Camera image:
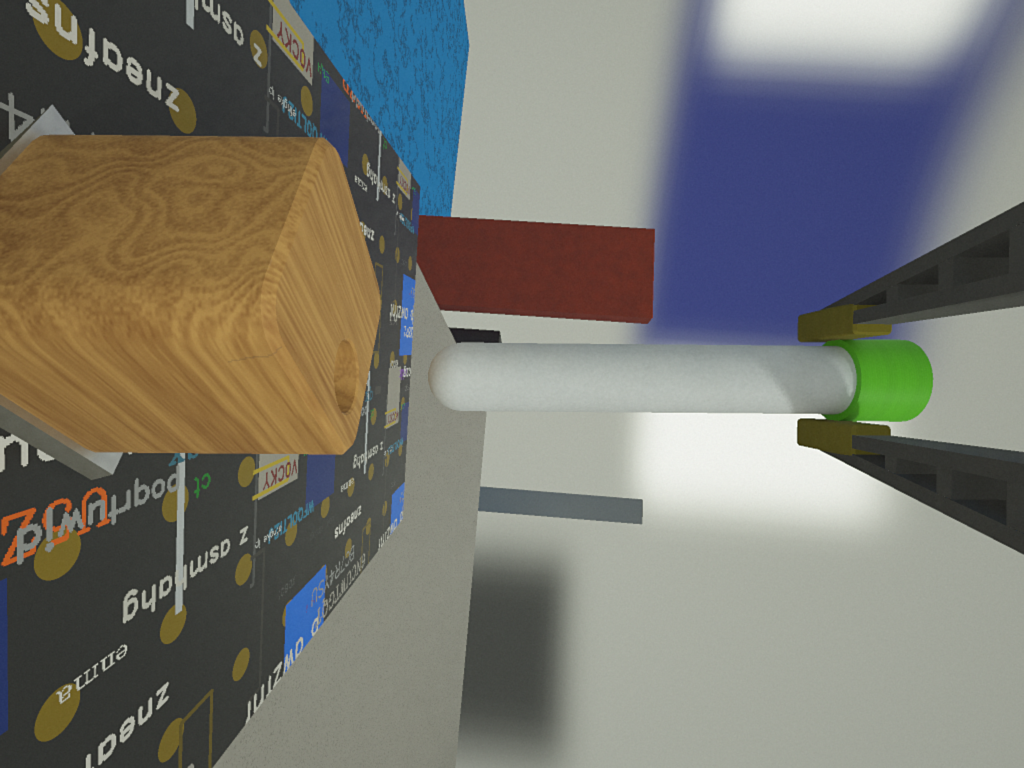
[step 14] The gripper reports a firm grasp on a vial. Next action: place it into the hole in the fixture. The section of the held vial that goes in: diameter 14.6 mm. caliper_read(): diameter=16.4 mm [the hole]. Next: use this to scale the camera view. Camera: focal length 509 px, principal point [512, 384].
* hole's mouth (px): [347, 376]
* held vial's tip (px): [429, 376]
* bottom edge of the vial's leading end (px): [429, 383]
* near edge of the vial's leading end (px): [427, 376]
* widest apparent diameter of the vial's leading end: 14 px
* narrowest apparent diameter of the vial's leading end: 2 px
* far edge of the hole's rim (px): [358, 376]
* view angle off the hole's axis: 72°
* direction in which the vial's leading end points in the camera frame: [-1.00, -0.01, 0.00]
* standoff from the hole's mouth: 19 mm
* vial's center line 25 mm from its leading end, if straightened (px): [546, 377]
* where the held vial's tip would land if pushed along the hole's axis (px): [339, 375]
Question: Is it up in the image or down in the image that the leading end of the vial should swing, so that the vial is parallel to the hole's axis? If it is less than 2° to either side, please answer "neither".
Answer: neither
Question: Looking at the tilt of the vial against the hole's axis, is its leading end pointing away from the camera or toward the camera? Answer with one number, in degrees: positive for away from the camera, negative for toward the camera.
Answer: 0
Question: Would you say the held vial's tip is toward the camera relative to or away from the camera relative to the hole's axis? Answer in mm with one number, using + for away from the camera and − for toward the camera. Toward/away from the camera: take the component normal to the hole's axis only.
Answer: -5
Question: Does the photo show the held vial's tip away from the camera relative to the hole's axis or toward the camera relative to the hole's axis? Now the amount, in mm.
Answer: toward, 5 mm
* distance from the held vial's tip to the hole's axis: 5 mm
